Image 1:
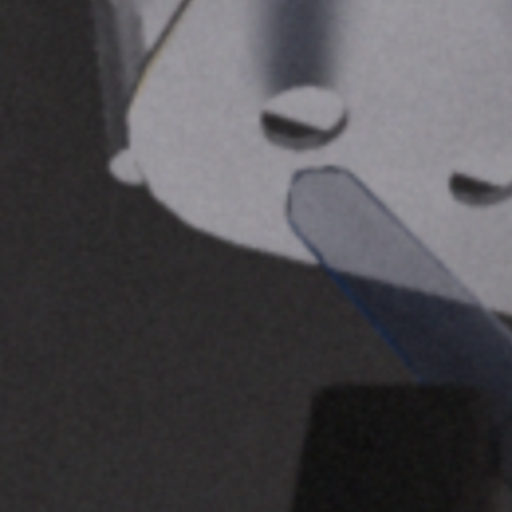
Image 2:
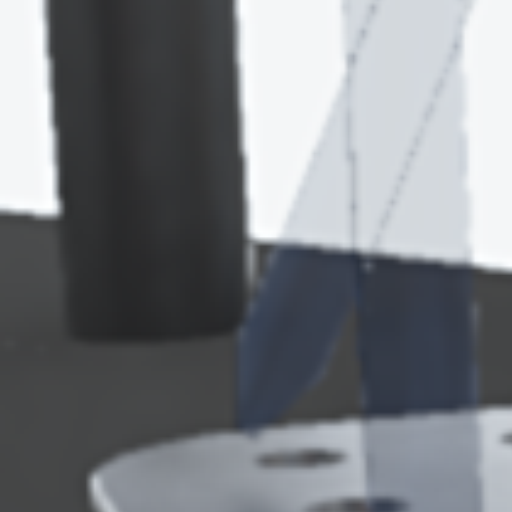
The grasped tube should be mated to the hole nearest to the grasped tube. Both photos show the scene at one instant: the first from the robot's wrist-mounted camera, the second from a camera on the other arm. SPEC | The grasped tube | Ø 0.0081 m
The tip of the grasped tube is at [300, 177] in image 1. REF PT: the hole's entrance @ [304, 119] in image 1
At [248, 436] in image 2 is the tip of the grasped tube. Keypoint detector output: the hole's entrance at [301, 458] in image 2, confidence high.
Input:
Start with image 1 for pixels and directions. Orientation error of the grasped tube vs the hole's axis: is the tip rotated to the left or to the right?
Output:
Left
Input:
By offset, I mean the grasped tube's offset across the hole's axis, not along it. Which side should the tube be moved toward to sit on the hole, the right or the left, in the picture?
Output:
right
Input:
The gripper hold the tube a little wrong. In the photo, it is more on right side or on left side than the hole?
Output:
Left side
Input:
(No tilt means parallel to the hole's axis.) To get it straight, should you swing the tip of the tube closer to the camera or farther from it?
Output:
closer
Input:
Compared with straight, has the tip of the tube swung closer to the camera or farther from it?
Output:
farther
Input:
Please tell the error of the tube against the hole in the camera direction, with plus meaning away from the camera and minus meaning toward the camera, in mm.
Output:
+5.1 mm
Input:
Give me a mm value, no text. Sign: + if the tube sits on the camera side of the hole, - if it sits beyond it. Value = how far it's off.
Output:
-5.1
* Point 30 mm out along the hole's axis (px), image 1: [357, 359]
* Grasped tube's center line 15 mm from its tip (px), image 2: [312, 278]
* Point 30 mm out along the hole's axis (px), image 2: [283, 121]
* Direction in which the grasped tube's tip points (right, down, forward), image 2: [-0.37, 0.93, 0.05]
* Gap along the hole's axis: 2.8 mm
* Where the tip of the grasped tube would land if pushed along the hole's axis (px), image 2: [249, 467]
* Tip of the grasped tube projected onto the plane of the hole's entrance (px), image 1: [296, 157]
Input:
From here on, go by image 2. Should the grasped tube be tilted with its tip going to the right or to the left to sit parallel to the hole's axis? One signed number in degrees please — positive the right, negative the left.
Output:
25
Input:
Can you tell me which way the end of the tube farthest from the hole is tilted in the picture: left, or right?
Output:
Right
